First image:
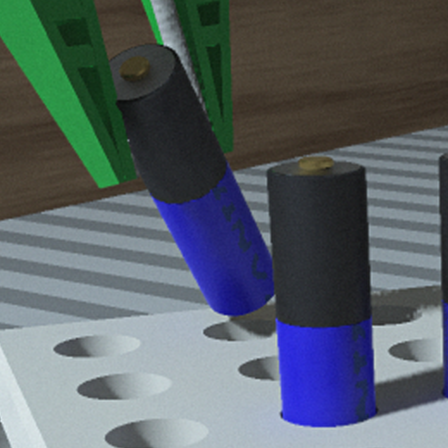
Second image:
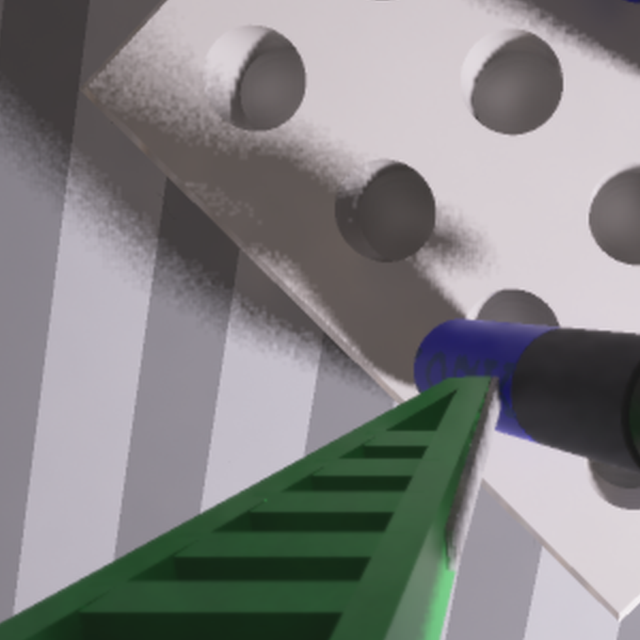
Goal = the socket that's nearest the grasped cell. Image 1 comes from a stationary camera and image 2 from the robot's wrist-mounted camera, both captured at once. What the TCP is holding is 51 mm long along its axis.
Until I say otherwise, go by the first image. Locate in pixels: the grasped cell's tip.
(243, 288)
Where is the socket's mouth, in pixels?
(244, 330)
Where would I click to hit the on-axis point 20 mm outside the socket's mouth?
(236, 219)
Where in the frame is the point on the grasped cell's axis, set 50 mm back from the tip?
(136, 72)
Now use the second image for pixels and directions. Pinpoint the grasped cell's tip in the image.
(459, 368)
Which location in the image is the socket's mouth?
(511, 338)
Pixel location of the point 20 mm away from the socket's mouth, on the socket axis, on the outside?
(495, 351)
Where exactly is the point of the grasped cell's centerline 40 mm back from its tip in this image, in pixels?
(622, 399)
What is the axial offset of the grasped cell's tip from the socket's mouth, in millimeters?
5.8 mm
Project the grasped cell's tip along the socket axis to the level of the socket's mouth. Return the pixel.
(465, 364)
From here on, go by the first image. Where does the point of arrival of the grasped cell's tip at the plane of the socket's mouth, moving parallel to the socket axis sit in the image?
(246, 319)
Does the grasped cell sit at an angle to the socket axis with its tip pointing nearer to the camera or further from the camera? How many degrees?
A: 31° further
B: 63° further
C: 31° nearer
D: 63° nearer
A
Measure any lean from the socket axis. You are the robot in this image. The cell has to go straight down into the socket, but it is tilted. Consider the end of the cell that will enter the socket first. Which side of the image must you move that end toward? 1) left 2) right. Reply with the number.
1
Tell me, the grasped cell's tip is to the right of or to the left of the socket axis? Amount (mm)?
right, 0.4 mm
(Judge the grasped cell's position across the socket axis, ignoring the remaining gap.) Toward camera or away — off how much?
8.0 mm away from the camera.
